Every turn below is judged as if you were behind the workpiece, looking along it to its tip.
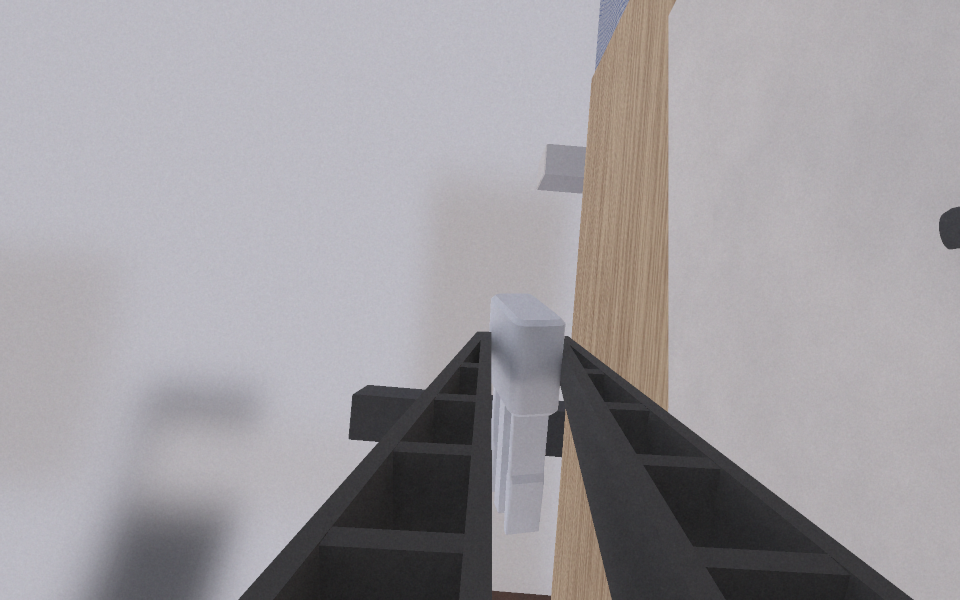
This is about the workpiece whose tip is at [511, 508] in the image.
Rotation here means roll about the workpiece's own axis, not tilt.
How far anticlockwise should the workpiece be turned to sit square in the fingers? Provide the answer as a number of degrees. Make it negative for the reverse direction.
-14
